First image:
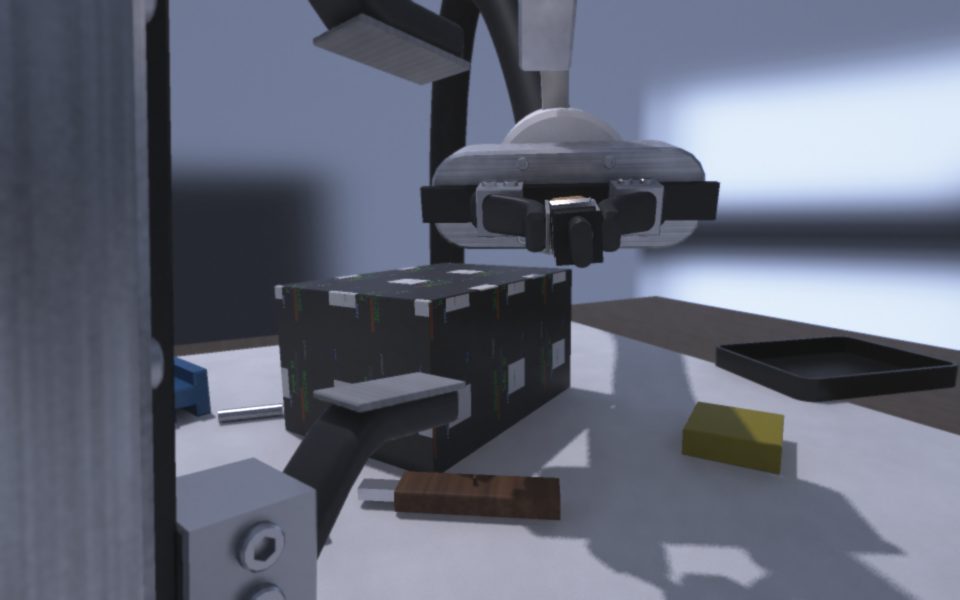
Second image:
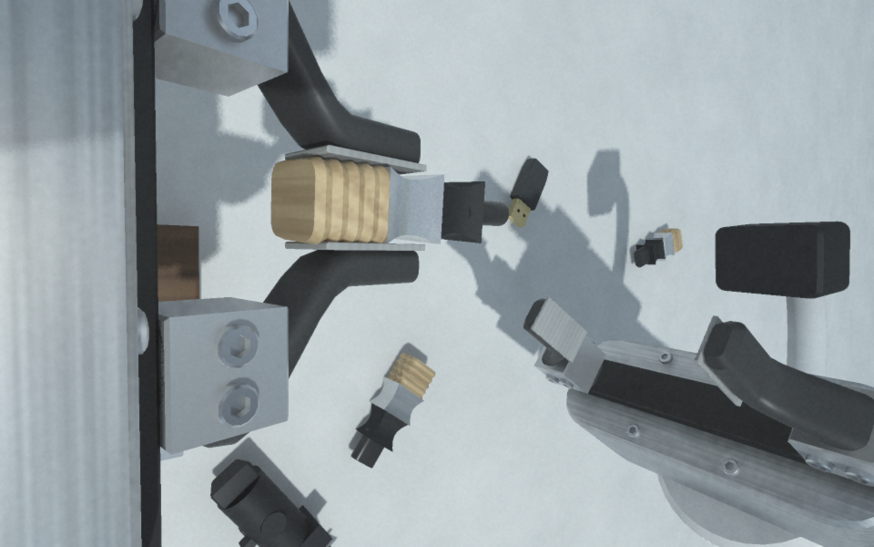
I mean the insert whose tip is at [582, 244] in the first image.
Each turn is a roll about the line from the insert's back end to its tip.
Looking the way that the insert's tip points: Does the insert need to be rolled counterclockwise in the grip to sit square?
yes
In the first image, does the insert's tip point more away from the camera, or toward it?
toward
